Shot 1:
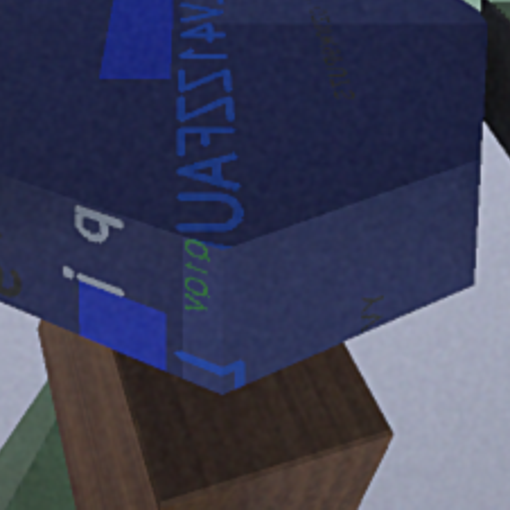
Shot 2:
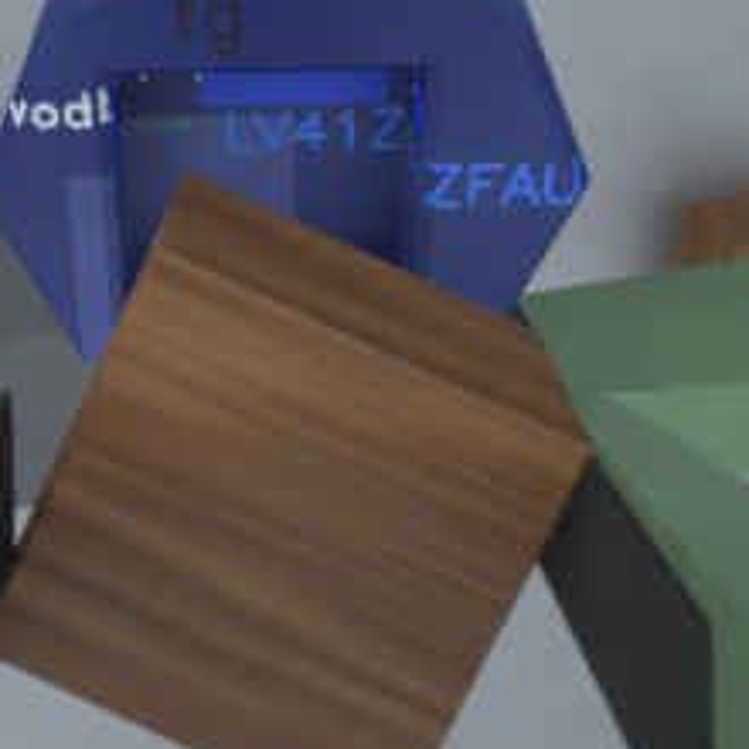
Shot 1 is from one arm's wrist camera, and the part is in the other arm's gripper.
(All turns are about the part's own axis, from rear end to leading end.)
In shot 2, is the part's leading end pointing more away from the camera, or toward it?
away

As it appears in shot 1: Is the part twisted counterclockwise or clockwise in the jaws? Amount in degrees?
counterclockwise, 25°
